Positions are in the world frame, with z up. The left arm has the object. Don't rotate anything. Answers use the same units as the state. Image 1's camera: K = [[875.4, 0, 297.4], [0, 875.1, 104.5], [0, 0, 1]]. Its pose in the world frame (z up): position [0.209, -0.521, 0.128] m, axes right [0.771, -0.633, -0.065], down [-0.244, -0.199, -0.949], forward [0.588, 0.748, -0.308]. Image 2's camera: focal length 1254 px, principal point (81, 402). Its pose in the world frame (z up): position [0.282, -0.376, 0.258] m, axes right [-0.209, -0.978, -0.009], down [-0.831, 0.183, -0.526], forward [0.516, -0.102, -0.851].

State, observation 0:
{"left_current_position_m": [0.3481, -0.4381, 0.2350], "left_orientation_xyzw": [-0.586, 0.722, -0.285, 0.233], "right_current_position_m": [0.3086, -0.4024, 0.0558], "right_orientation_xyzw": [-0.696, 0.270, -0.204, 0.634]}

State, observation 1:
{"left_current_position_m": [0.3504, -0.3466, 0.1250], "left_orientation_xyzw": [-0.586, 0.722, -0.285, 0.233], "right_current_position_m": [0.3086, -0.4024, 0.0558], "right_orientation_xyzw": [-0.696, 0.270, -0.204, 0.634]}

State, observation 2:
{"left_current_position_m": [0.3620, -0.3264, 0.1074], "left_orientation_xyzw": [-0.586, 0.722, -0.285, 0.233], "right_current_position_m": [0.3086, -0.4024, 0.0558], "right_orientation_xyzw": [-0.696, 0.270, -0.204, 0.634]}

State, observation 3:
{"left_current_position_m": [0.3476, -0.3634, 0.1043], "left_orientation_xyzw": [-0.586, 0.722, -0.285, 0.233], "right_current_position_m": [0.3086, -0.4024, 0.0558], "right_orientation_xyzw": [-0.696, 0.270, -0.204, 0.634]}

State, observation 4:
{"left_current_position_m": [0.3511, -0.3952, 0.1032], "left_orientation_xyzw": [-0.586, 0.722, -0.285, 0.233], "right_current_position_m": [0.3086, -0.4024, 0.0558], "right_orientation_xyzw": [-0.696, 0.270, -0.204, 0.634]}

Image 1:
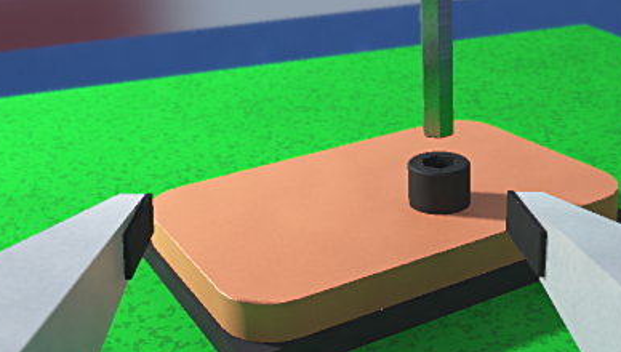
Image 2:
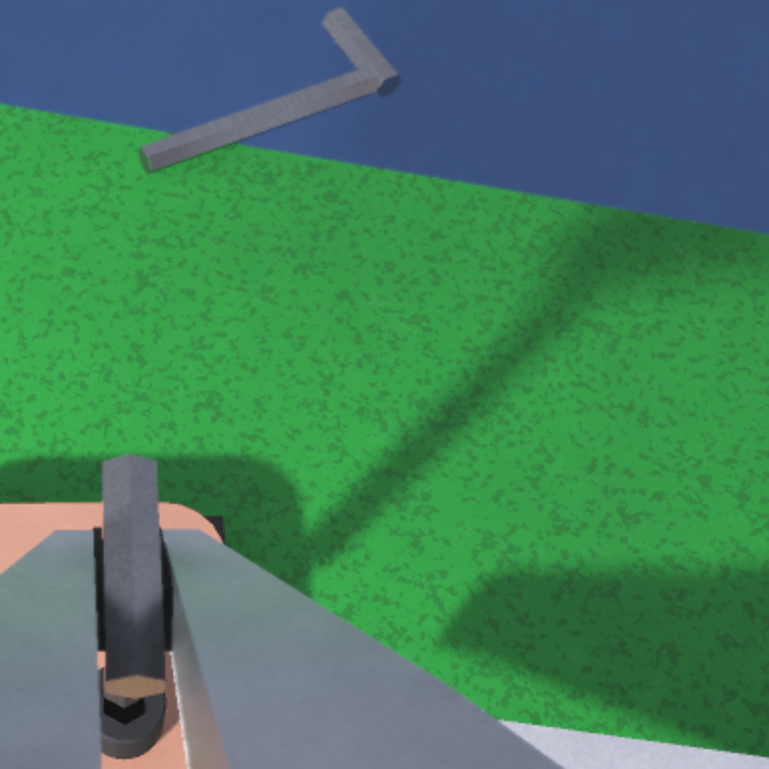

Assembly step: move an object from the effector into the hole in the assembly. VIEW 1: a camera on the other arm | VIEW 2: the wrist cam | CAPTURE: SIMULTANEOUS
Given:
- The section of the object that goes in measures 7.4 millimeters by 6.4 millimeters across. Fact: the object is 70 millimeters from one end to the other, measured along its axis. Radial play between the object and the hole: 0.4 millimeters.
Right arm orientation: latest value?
[-0.696, 0.270, -0.204, 0.634]
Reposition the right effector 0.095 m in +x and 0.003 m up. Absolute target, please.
[0.4036, -0.4024, 0.0588]
